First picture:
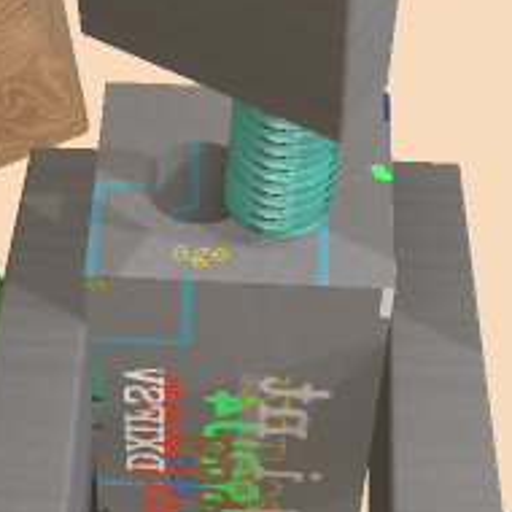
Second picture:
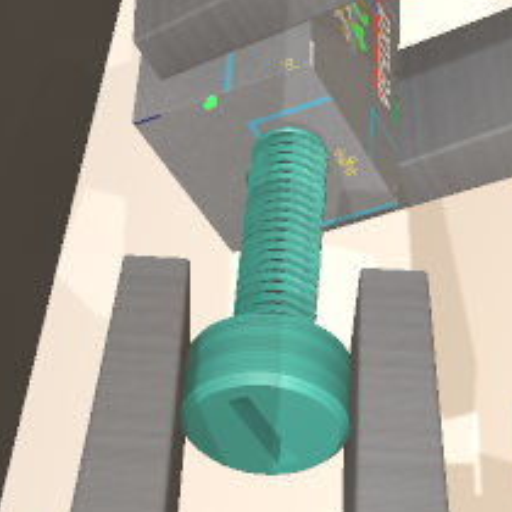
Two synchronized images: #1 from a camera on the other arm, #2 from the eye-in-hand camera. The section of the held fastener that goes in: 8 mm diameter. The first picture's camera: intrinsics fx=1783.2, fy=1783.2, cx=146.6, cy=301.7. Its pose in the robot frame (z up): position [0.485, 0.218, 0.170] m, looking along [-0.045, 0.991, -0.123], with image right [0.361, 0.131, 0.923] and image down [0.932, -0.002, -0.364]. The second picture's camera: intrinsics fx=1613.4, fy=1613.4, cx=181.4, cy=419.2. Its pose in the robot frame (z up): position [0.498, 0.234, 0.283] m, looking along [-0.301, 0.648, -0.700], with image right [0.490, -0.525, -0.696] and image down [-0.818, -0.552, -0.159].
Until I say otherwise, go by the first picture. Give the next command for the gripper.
Tilt the held fastener's rear end 3° to the left, pivoting on its leading end. Move the held fastener 6 mm to the left and 3 mm further from the camera. Then slide it straight in.
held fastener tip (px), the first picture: (276, 200)
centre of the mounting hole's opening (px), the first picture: (199, 182)
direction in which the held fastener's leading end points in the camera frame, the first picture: [-0.03, 0.63, 0.78]
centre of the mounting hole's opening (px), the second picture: (285, 183)
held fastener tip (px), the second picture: (290, 153)
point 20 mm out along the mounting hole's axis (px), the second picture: (276, 335)
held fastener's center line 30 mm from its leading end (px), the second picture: (267, 389)
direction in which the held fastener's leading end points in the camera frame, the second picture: [0.11, -0.81, 0.58]
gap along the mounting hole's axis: 2 mm
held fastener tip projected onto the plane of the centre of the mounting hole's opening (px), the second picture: (290, 138)
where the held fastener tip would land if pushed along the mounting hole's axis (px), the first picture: (275, 219)
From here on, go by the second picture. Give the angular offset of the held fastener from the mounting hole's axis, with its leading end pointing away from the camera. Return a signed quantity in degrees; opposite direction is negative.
2
